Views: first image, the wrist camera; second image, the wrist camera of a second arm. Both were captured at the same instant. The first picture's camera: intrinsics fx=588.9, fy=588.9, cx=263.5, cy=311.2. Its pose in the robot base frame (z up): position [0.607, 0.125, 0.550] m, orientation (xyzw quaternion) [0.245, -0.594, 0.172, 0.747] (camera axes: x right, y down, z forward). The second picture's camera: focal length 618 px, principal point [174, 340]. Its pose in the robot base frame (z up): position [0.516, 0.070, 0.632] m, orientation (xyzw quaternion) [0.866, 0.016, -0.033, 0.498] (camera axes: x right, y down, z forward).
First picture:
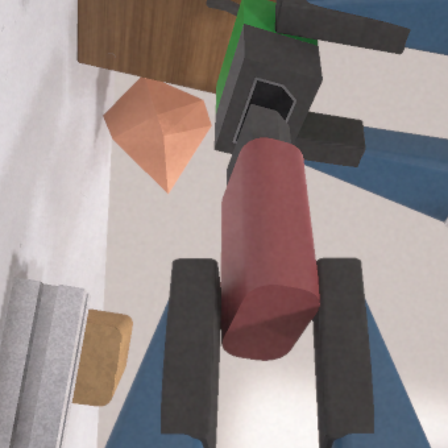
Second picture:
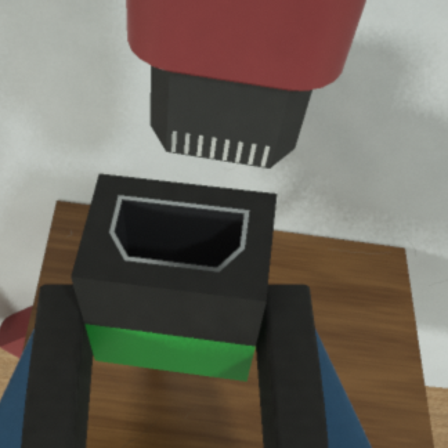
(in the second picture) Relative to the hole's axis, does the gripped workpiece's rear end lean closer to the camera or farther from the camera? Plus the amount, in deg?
0°
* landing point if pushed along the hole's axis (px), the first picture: [257, 96]
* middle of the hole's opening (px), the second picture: [177, 233]
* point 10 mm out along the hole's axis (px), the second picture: [177, 190]
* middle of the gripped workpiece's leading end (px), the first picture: [258, 142]
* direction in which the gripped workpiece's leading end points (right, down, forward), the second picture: [-0.04, 0.44, 0.89]
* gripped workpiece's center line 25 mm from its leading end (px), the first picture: [263, 217]
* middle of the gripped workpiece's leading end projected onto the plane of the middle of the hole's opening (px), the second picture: [216, 217]
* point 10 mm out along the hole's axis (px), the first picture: [266, 142]
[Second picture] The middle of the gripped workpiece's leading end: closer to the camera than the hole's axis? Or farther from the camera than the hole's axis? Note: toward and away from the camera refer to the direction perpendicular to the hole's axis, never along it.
farther
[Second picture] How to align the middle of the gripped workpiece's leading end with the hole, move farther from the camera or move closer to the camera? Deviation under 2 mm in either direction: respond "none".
closer
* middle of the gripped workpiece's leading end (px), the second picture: [223, 132]
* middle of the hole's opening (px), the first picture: [265, 117]
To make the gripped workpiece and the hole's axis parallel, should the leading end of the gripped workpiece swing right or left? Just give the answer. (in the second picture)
right
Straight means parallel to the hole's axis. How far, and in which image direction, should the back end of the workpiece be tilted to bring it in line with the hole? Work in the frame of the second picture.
3° to the left
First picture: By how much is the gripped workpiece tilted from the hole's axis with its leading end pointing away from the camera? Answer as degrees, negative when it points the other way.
3
